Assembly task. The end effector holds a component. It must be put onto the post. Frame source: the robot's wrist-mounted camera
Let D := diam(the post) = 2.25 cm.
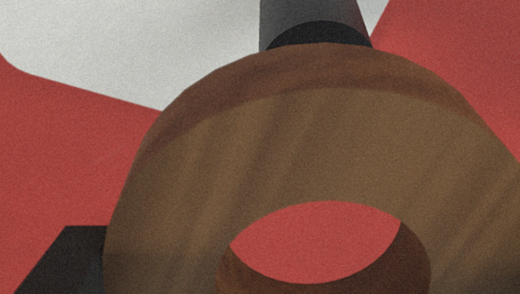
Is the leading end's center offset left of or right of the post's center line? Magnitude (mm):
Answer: left, 4 mm

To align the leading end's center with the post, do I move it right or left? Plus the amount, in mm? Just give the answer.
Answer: right, 4 mm

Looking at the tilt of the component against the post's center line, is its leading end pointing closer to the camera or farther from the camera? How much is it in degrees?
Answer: farther, 8°

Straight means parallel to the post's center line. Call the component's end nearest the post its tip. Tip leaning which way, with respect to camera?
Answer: Away from the camera.

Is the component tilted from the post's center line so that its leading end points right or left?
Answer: left

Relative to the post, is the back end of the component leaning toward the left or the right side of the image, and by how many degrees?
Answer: Toward the right side, 3 degrees
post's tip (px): (317, 75)
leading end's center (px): (311, 217)
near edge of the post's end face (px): (311, 21)
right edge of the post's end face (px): (377, 67)
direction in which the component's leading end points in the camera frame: [0.00, -0.49, 0.87]
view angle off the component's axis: 39°
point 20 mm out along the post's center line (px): (327, 141)
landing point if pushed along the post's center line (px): (298, 81)
